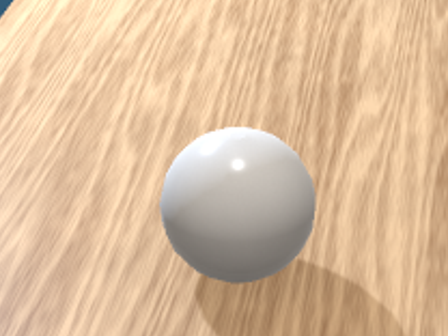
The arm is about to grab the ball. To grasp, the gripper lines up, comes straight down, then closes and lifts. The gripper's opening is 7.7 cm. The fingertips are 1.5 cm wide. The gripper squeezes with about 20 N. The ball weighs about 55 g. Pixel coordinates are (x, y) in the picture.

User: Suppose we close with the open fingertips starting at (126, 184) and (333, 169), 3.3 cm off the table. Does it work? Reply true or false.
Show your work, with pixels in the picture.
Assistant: Way in: clear.
The fingers overlap it by 2.3 cm from their tips.
Width at the pads: 5.3 cm
Once gripped, the pads press on it about 15° from head-on.
Weight: about 55 g
Center of mass: (238, 205), 1.3 cm horizontally from the middle of where it's gripped
The pads can hold that.
Answer: true
